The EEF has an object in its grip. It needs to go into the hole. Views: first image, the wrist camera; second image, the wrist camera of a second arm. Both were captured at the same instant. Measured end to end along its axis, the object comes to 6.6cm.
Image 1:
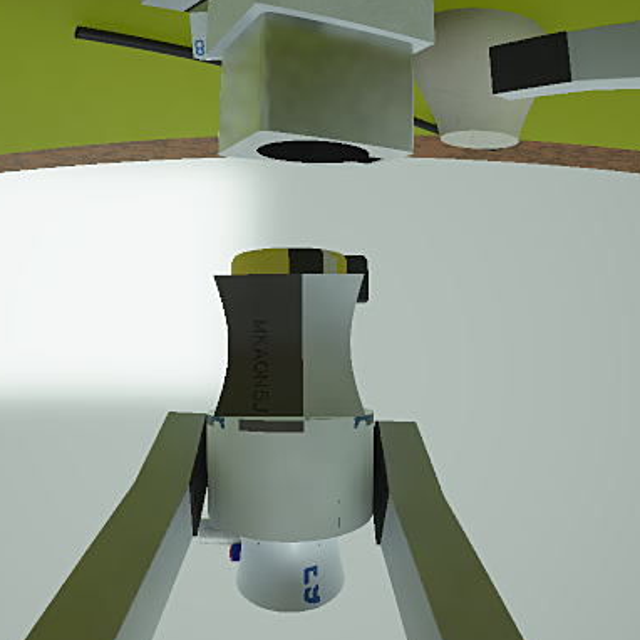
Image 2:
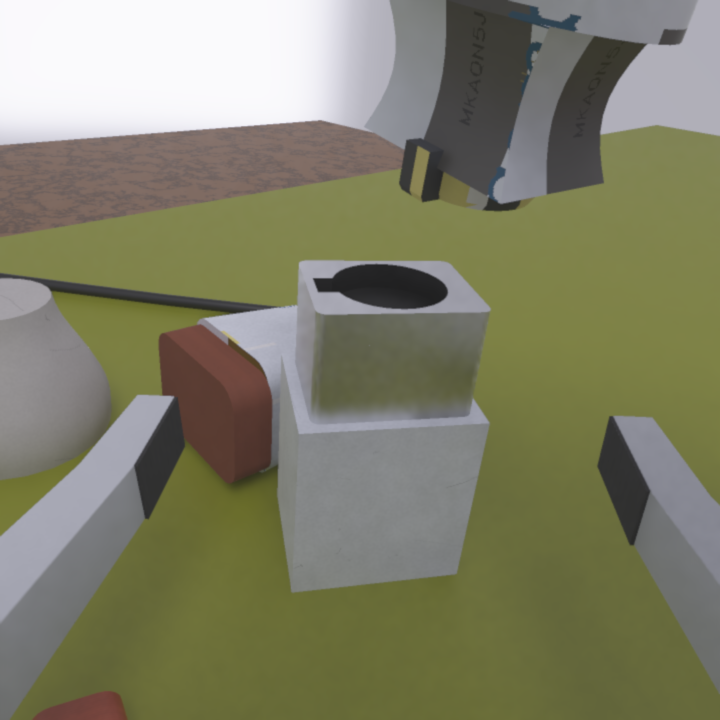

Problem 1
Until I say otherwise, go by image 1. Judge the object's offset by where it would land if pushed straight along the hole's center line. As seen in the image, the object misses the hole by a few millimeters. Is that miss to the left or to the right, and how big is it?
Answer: To the left, 4.5 mm
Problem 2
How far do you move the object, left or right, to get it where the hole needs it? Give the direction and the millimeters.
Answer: 4.5 mm right
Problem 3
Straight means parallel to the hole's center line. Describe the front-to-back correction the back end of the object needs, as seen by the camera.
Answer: Leaning away from the camera
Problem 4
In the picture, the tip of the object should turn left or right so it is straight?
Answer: right
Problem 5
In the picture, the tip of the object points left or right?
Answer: left
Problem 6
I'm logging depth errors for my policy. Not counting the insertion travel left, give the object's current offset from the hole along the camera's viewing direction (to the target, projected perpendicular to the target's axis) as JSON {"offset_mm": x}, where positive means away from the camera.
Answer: {"offset_mm": -15.4}
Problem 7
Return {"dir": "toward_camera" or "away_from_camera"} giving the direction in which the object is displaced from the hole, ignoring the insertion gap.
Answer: {"dir": "toward_camera"}
